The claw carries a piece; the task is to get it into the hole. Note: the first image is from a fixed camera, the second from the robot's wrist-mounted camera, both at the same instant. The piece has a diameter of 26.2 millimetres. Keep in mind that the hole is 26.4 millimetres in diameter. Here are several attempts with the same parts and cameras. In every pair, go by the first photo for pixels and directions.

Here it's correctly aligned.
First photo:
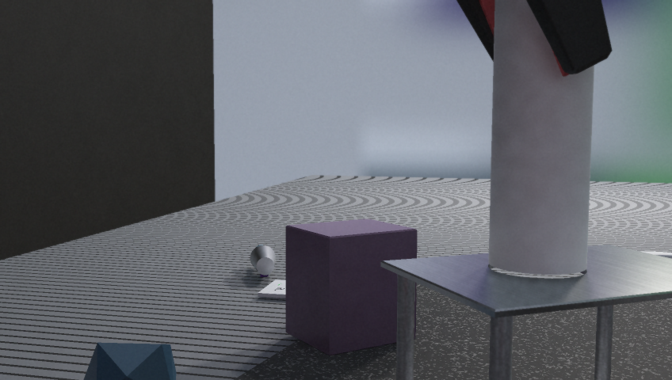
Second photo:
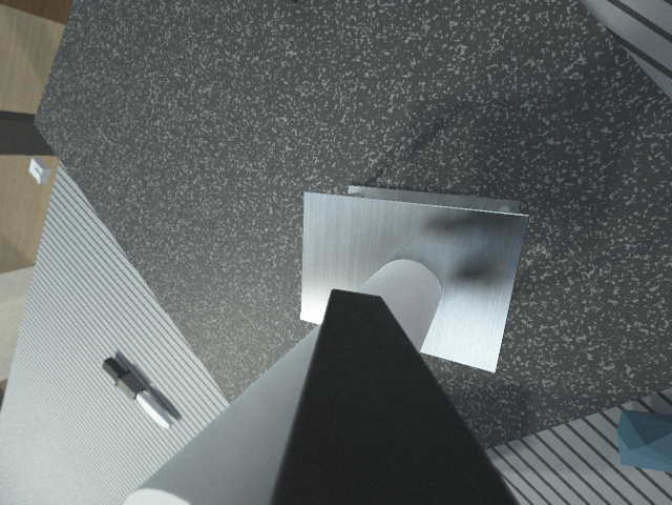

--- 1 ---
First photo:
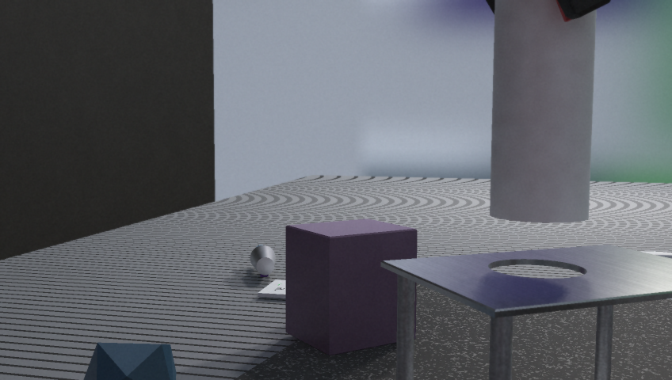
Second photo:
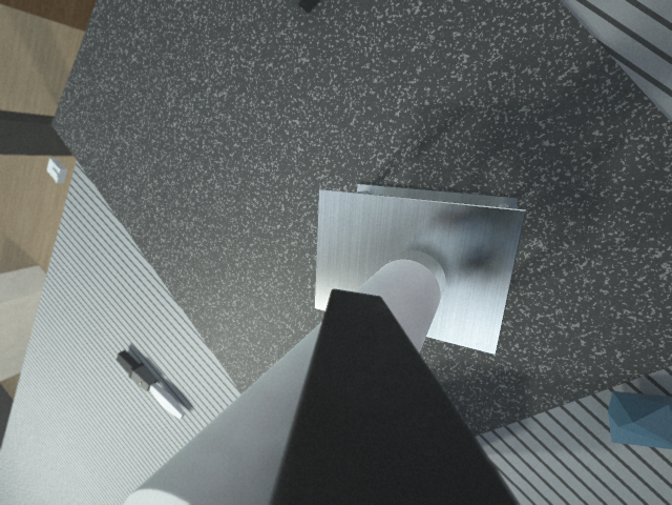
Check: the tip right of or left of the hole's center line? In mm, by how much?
0.0 mm
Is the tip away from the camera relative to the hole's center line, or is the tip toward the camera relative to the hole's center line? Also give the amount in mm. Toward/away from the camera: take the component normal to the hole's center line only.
0.0 mm
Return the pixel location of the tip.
x=538, y=216
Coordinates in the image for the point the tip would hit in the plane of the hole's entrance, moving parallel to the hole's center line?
x=536, y=268
